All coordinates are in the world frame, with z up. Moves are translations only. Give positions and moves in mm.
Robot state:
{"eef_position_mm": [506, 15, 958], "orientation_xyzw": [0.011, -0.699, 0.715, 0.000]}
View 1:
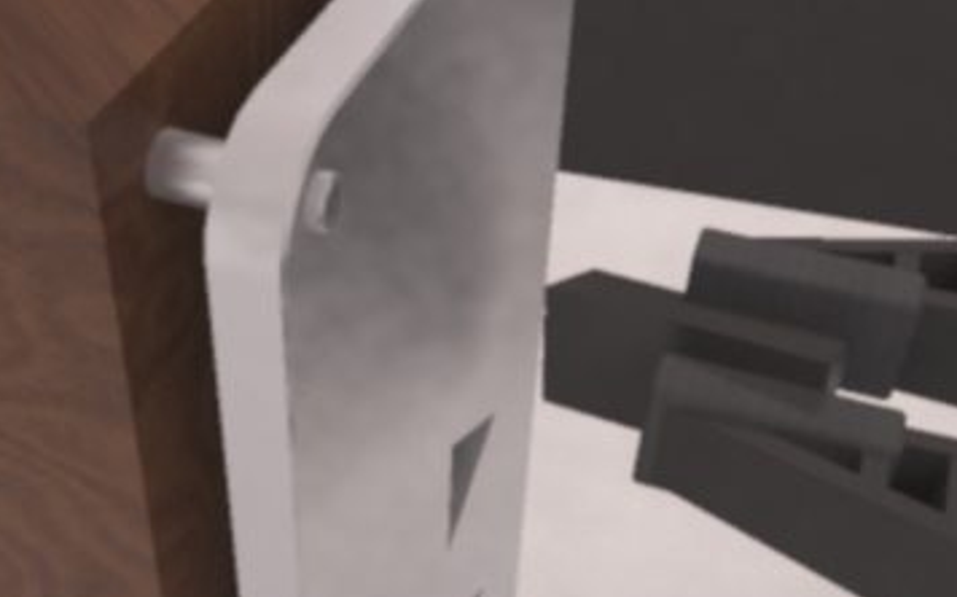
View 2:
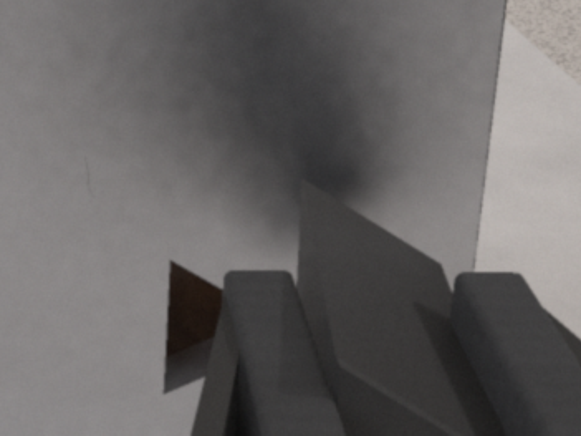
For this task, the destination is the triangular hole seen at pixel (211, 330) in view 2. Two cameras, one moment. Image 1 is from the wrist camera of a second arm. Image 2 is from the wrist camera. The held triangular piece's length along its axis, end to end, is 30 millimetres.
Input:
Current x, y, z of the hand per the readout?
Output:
[506, 15, 958]

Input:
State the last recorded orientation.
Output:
[0.011, -0.699, 0.715, 0.000]
